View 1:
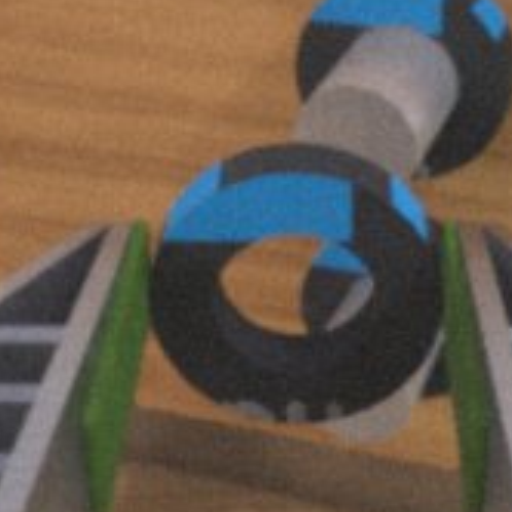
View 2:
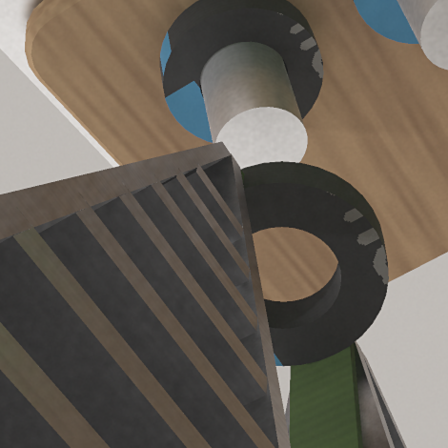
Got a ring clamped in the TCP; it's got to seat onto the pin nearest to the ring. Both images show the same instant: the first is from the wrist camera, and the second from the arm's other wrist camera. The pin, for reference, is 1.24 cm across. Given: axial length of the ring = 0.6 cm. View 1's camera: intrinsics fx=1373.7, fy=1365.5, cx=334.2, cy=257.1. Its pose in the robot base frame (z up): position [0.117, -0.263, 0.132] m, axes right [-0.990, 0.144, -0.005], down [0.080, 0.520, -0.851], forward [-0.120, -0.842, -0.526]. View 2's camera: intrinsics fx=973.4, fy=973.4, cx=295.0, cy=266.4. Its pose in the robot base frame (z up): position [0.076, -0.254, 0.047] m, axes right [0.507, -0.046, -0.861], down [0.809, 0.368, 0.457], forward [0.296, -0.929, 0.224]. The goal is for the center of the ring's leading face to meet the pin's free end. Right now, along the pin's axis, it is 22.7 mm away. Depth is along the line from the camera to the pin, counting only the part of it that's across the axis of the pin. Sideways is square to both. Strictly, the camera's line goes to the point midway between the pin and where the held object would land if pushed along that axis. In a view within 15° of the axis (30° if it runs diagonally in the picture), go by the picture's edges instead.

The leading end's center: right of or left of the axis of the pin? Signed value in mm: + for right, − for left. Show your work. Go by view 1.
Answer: Leading end at [297, 268], pin at [354, 145]
Gap along the axis ≈ 22.7 mm
Pushed straight on, it lands at [377, 148]
Its miss has a component of 20.5 px right
Scale that way ≈ 10.47 px/mm
Offset = 20.5 / 10.47 = 2.0 mm
Answer: 2.0
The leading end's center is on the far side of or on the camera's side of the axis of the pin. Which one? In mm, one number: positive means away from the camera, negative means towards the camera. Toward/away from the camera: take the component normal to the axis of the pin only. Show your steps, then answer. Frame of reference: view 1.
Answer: View 1: leading end at [297, 268], pin at [354, 145]
View 2: leading end at [283, 253], pin at [261, 146]
Let g be the gap along the axis, d the offset away from view 1's camera, and s the offset to the right in view 1
s ≈ 2.0 mm
In view 1 it looks 11.0 mm out along the axis: 0.53 g + 0.85 d - 0.01 s = 11.0
In view 2 it looks -0.8 mm across the axis (right is positive): 0.98 d + 0.19 s = -0.8
Solving: g = 22.7 mm, d = -1.2 mm
Answer: -1.2
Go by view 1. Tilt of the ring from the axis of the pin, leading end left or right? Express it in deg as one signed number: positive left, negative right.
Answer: 15
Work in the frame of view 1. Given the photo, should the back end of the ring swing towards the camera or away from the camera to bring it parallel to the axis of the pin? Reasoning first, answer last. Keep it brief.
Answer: Leading end at [297, 268]
10 mm back along its center line: [294, 335]
If it were straight, that would be at [253, 335]
The difference has a component of 18.4 px towards the camera
At about 10.08 px/mm, that's 18.4 / 10.08 = 1.8 mm
Its back end leans asin(1.8 / 10) = 10° that way, so its leading end points away from the camera
Answer: Away
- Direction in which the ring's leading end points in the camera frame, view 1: [0.00, -0.50, 0.87]
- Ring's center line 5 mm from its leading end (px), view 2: [282, 275]
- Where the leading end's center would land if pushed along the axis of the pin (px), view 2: [252, 134]
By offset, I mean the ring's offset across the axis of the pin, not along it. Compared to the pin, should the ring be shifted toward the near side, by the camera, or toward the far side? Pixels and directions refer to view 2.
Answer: Toward the far side, 2.1 mm.
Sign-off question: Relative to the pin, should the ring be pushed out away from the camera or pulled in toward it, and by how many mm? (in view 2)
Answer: Out away from the camera, 2.1 mm
